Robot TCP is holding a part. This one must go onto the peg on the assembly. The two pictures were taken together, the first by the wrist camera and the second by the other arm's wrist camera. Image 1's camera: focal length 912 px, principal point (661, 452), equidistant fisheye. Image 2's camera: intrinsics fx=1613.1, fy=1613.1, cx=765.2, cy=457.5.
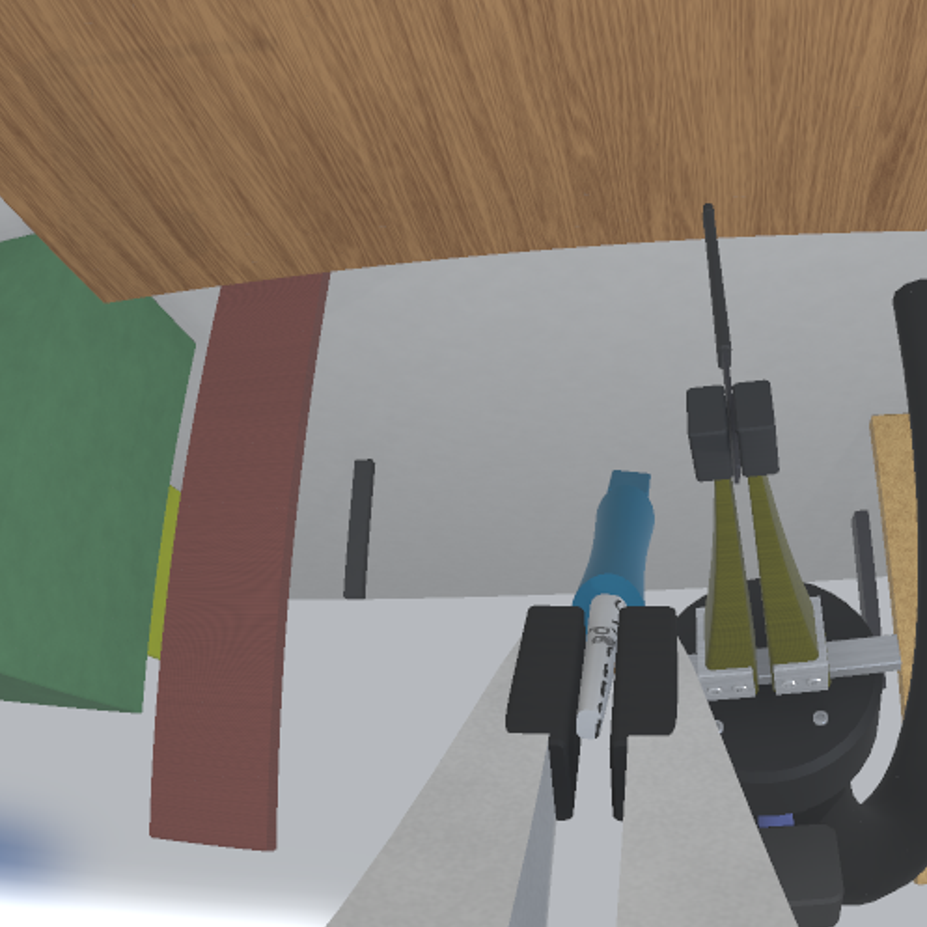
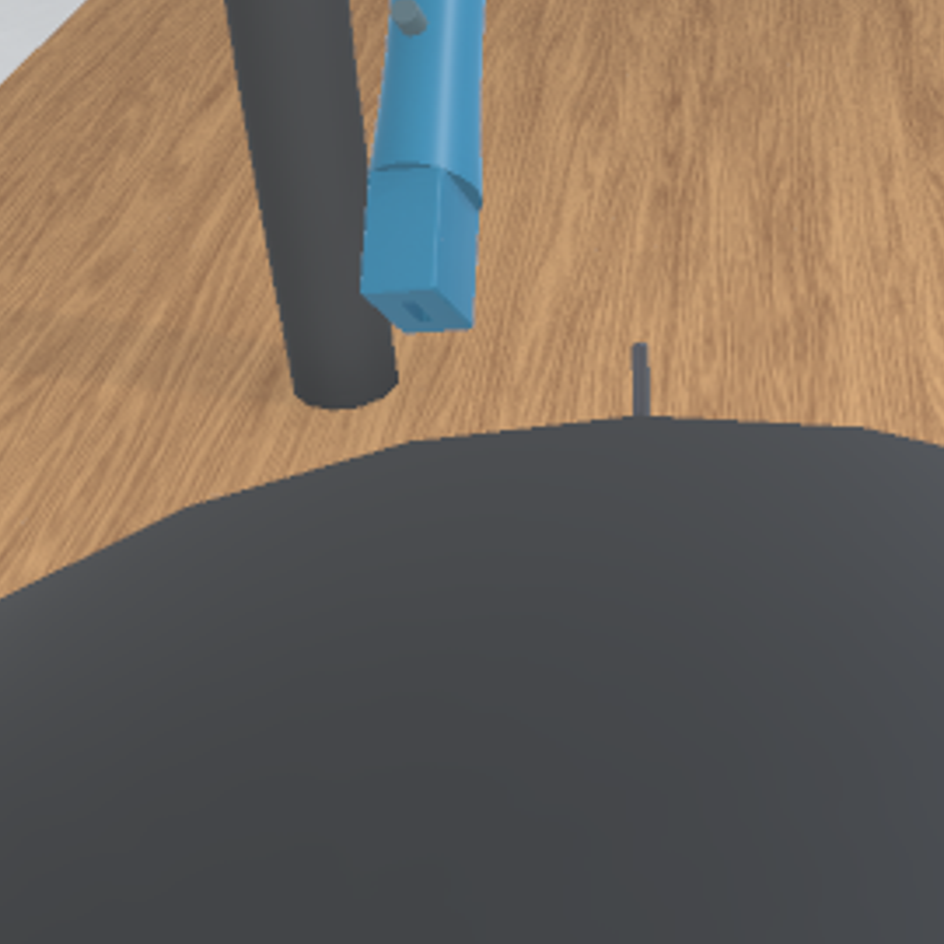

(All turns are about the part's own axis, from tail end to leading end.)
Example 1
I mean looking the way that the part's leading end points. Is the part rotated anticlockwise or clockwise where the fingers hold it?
clockwise
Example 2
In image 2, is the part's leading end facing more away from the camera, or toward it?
toward
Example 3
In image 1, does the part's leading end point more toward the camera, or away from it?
away
